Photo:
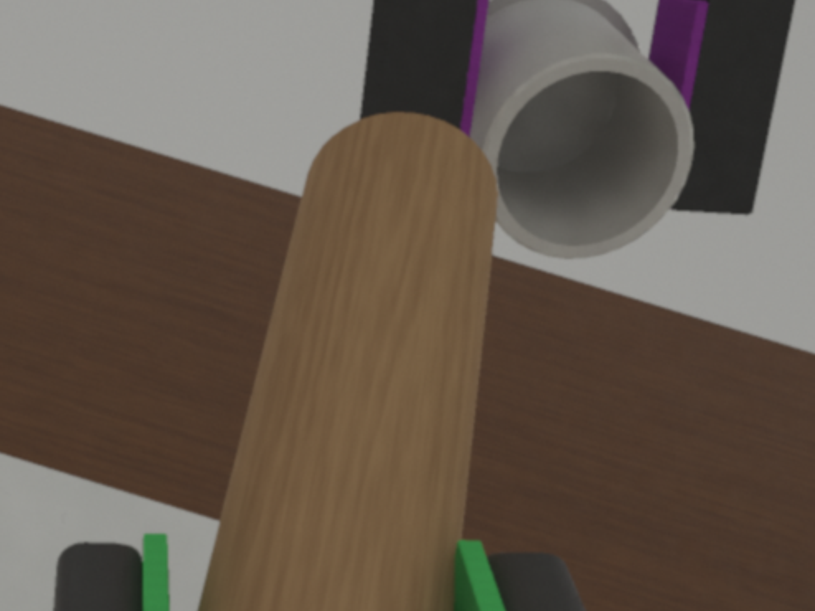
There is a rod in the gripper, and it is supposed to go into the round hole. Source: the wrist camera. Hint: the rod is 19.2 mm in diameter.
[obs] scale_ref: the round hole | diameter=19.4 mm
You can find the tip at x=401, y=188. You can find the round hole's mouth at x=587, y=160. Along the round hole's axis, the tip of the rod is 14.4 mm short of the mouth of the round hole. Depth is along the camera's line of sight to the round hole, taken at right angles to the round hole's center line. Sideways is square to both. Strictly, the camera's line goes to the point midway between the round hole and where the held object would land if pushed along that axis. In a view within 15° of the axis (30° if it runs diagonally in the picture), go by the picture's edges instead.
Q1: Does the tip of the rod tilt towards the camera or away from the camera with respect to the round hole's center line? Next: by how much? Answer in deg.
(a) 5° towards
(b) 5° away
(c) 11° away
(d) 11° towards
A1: a

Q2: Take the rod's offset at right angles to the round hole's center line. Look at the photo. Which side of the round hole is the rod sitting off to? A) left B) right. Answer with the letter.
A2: A

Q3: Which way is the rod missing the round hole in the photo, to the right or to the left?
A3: It's missing it to the left.

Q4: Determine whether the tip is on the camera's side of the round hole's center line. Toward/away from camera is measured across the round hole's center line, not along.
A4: Yes

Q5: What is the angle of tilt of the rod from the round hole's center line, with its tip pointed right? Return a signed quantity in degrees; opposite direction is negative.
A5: 18

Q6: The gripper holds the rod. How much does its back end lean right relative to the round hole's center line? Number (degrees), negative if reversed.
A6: -18
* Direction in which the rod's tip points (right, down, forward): [0.23, -0.70, 0.68]
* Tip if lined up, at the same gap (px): x=620, y=204
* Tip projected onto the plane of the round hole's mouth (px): x=383, y=145
